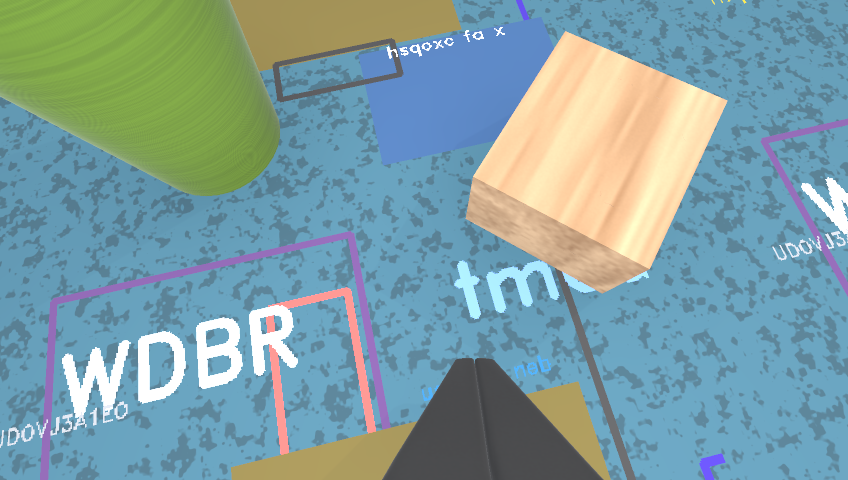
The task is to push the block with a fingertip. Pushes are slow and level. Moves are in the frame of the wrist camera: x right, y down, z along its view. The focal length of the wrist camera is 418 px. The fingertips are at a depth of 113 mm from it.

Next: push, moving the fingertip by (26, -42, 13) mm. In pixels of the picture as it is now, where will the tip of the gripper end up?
(556, 211)

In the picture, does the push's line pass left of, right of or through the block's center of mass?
Through it

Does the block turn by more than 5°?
No.

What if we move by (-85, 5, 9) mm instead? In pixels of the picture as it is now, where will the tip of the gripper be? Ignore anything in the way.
(181, 370)

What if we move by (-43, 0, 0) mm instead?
(315, 363)

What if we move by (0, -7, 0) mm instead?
(474, 338)
